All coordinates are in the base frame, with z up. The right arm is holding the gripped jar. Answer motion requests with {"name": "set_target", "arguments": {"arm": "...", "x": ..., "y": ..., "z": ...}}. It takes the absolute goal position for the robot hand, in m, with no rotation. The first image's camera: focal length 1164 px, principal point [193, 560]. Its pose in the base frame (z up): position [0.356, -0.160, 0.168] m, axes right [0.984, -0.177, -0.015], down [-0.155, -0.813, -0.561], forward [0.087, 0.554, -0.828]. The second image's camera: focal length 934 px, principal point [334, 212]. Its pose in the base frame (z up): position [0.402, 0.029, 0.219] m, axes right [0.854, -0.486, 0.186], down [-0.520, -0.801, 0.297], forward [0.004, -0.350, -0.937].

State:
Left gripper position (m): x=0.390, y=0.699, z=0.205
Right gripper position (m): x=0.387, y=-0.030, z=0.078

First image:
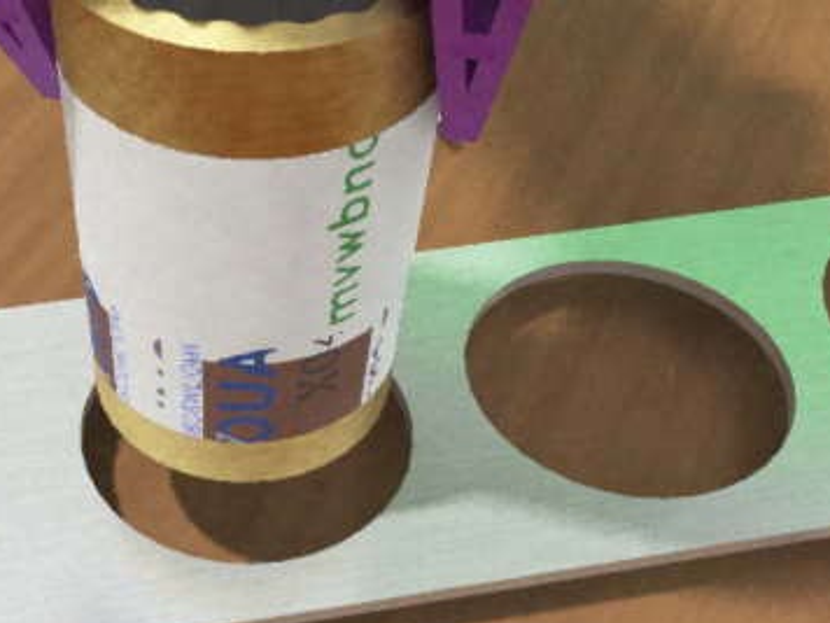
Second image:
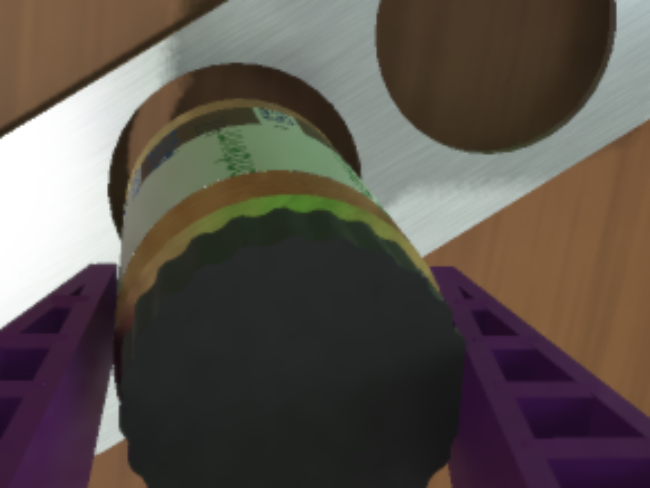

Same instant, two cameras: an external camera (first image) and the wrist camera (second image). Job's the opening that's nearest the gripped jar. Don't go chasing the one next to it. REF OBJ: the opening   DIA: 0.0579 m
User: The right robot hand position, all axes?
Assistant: x=0.387, y=-0.030, z=0.078
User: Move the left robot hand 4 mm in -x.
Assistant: {"name": "set_target", "arguments": {"arm": "left", "x": 0.386, "y": 0.699, "z": 0.205}}
